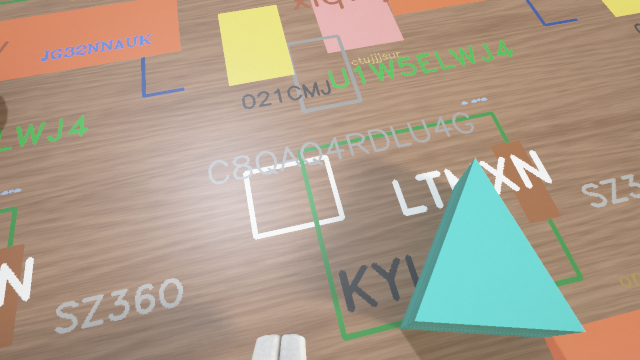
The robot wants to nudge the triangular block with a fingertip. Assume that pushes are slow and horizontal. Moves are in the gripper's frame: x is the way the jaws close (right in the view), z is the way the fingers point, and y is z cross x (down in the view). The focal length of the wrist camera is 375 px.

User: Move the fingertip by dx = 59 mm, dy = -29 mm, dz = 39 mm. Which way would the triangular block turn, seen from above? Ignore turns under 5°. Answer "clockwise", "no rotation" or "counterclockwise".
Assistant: clockwise

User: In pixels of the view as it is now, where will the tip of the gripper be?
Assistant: (467, 174)
